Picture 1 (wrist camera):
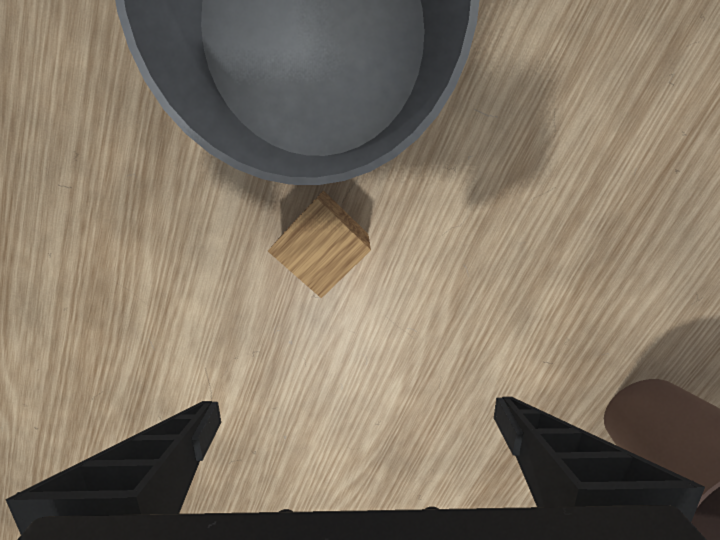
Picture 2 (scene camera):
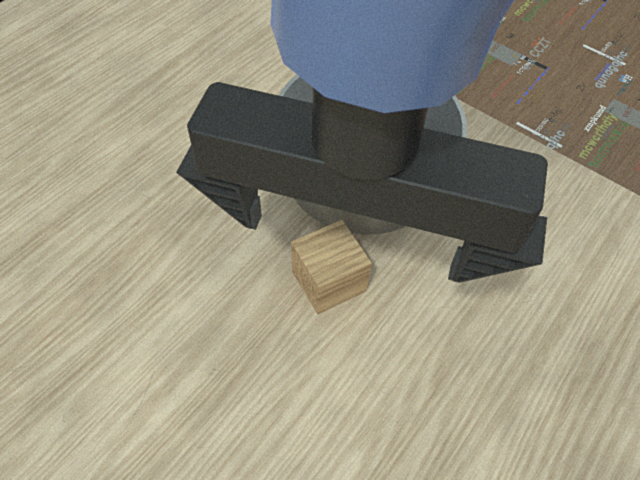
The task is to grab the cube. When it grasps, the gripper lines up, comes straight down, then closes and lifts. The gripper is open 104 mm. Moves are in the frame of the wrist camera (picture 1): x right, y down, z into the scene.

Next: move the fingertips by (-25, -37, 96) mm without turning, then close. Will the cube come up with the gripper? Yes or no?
No

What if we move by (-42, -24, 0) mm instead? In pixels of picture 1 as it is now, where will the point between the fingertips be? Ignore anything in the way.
(247, 346)

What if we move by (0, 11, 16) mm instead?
(358, 421)

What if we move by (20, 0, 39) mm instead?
(399, 378)

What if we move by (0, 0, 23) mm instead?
(358, 389)

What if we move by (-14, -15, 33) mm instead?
(329, 349)

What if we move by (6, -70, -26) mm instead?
(378, 213)

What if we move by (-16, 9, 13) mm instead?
(318, 418)

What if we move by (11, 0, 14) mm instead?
(385, 396)
